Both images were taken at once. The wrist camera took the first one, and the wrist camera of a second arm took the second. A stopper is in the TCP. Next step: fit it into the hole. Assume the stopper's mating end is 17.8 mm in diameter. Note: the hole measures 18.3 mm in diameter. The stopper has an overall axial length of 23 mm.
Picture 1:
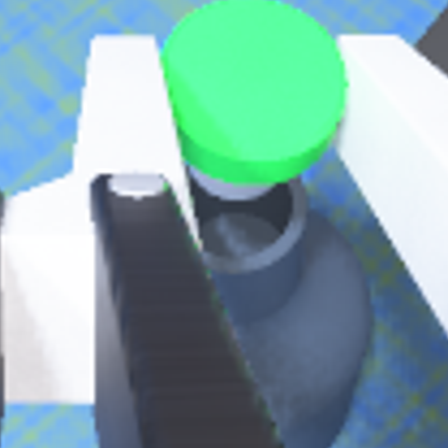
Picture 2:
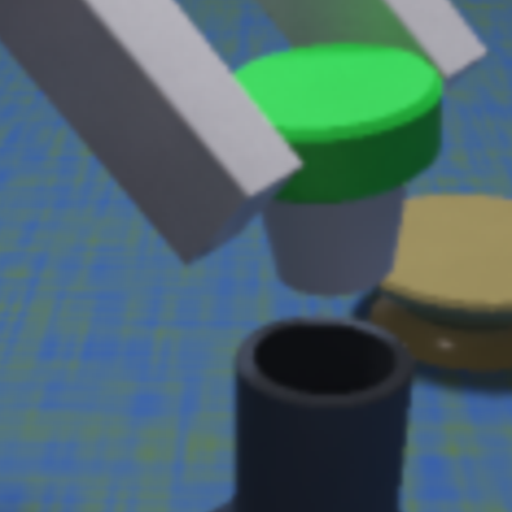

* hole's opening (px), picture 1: (234, 204)
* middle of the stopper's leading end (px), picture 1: (235, 155)
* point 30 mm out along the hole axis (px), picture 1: (231, 104)
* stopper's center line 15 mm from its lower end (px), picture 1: (247, 103)
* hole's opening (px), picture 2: (324, 356)
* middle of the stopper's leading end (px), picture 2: (334, 264)
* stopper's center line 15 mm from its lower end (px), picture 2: (329, 151)
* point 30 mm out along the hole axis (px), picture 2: (337, 133)
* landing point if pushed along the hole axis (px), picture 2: (328, 361)
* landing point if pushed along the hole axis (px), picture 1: (236, 198)
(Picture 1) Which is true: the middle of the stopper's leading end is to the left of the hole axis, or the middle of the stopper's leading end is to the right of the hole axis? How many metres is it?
0.0004 m right
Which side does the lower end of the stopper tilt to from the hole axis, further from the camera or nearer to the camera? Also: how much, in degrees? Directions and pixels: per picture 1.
1.2 degrees further
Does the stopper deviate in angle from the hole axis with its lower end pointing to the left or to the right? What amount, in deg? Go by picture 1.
7.0 degrees left
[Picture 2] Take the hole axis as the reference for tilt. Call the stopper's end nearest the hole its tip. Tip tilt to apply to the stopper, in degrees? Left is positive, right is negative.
+5.4°
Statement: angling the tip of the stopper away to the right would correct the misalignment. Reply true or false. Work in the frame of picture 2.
false
